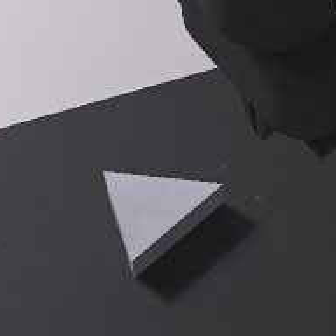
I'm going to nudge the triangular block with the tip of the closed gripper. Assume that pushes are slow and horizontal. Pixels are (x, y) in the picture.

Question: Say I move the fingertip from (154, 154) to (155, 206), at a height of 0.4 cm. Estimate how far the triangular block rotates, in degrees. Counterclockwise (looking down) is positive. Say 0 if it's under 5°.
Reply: 0

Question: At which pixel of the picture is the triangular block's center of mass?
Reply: (154, 214)
